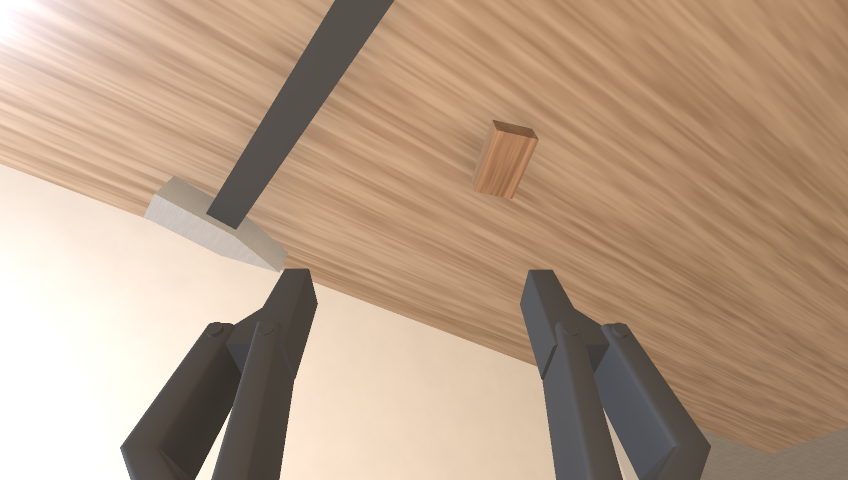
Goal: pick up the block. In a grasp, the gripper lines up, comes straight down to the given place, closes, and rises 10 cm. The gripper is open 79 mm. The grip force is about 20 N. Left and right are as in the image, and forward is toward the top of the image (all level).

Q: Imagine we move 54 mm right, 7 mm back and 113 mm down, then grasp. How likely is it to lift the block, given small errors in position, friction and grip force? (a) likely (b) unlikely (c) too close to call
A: c

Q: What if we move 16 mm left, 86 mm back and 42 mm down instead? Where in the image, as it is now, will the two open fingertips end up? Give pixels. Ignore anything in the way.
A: (328, 336) and (458, 336)

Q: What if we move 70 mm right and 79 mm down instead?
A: (476, 181) and (620, 181)
